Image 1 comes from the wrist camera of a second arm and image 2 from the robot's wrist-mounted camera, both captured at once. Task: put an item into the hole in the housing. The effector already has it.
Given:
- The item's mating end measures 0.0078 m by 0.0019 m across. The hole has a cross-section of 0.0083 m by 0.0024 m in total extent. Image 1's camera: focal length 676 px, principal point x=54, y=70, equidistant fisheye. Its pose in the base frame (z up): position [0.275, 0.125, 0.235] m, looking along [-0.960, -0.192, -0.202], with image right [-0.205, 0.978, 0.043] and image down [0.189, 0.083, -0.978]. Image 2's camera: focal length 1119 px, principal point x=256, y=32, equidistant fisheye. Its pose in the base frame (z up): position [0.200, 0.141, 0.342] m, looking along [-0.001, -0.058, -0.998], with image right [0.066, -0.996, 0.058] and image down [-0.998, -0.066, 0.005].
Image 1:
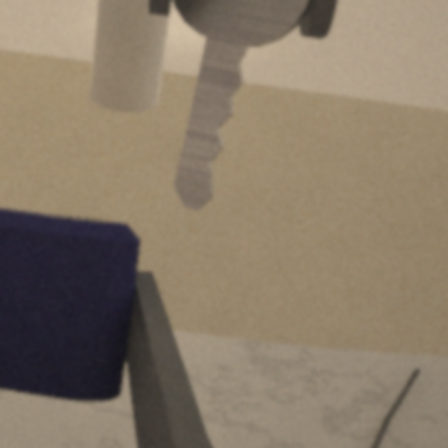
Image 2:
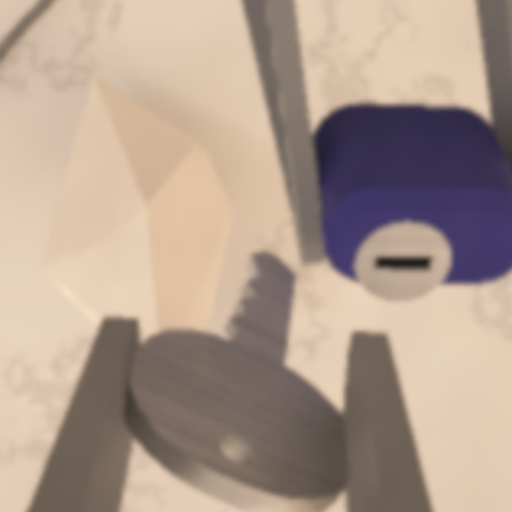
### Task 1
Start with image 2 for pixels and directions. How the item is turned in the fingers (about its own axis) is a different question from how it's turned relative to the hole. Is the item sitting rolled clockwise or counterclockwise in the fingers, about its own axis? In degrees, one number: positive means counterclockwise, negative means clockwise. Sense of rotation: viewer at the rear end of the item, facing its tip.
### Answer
-23

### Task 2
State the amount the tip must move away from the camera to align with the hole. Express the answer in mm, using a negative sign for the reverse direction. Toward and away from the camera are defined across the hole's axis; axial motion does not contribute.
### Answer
7

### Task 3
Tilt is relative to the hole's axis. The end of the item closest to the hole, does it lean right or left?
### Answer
It leans right.

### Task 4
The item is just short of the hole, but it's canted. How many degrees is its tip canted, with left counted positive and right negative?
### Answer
-5°

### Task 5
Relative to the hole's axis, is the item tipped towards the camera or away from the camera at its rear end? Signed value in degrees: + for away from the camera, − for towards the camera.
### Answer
-10

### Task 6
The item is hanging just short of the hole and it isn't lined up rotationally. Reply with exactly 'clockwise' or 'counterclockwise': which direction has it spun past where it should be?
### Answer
clockwise

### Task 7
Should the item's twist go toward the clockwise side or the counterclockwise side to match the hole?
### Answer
counterclockwise
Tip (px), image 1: x=192, y=208
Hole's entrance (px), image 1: x=77, y=217
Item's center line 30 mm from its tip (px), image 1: x=231, y=32
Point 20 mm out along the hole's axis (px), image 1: x=90, y=104
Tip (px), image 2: x=269, y=259
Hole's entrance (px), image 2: x=403, y=262
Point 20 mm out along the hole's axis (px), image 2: x=424, y=349
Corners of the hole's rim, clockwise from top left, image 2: x=375, y=255, x=432, y=256, x=430, y=270, x=373, y=269
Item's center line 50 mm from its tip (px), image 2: x=230, y=468
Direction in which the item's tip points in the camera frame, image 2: [0.09, -0.22, 0.97]
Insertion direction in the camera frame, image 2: [-0.03, -0.38, 0.92]
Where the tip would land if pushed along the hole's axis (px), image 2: x=268, y=244
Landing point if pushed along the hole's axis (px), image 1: x=189, y=230

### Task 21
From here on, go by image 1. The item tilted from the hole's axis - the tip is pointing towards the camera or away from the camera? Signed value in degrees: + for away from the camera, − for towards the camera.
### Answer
9

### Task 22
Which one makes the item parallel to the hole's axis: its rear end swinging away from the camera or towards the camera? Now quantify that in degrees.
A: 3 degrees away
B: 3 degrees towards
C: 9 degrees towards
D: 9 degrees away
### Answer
D

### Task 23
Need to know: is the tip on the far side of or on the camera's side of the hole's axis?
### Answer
Camera's side

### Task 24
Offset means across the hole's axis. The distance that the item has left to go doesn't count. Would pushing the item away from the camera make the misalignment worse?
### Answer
No
